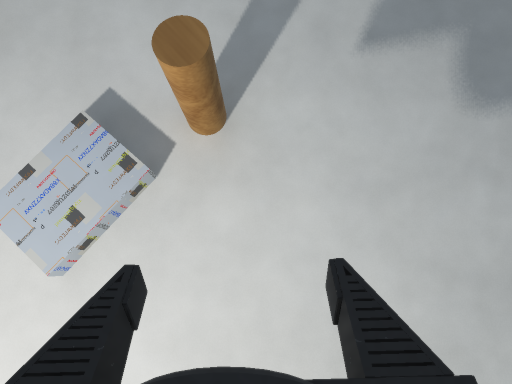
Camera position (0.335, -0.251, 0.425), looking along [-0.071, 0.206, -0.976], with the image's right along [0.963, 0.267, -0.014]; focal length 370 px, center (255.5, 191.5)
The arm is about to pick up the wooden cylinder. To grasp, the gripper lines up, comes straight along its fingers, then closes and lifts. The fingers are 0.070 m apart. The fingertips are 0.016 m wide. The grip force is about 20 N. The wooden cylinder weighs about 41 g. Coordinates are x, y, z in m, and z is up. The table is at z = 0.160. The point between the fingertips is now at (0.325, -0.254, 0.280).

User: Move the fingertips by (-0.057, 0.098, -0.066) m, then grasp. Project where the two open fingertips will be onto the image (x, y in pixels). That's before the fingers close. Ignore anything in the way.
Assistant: (141, 96) and (254, 92)

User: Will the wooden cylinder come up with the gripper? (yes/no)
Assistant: yes
